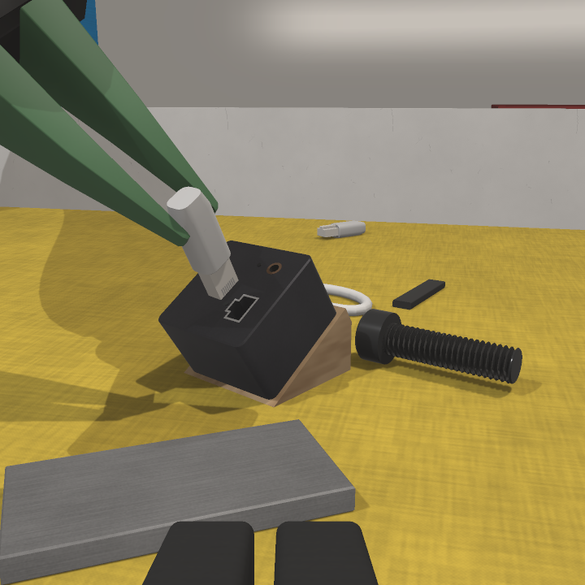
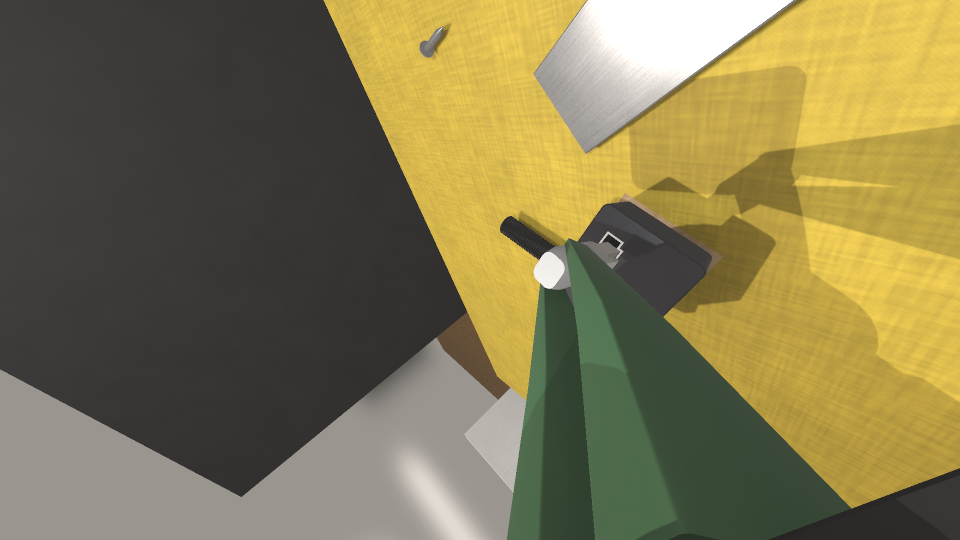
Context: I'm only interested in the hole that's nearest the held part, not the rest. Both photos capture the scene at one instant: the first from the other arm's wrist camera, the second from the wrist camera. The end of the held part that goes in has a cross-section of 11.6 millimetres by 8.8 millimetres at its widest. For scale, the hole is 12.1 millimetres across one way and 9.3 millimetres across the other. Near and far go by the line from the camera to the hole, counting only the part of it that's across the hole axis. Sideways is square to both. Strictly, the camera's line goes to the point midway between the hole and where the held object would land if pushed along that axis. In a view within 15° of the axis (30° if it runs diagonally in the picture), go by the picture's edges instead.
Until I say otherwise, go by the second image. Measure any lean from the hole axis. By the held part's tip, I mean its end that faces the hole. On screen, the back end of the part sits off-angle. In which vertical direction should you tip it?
Down

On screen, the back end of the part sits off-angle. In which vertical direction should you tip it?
Down

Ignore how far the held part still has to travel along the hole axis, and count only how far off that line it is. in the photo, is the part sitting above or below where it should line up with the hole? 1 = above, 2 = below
2

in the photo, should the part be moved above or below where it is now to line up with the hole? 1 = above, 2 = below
1

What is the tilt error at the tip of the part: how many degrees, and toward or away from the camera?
4.6° toward the camera

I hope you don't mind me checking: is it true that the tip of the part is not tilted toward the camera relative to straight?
No

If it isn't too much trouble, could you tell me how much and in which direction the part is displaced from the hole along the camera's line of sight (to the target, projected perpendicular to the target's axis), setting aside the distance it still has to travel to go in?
2 mm toward the camera

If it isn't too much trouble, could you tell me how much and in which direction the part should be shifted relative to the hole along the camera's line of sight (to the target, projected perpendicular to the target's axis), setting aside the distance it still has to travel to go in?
2 mm away from the camera

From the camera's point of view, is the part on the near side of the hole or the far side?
The near side.
